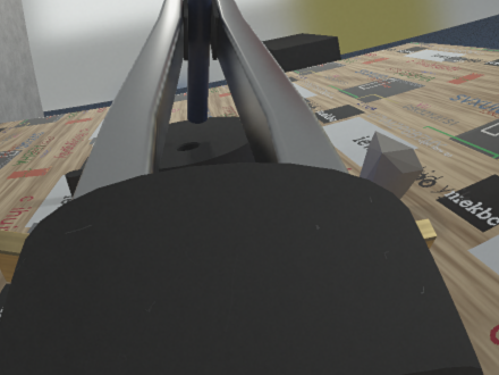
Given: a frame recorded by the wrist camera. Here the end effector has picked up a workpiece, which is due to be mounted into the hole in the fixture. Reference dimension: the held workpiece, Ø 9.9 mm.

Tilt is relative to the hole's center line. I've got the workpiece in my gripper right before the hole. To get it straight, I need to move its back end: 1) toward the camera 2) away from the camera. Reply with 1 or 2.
2
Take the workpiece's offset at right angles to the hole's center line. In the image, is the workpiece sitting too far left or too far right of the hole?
Right
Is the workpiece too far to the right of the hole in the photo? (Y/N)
Y
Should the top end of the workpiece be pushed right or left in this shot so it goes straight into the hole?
Left.
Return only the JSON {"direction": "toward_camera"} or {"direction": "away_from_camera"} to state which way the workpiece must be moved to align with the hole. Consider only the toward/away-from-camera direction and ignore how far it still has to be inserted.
{"direction": "toward_camera"}
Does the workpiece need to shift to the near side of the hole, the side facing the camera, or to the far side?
near
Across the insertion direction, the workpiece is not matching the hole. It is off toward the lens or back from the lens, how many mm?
Back from the lens, 13 mm.
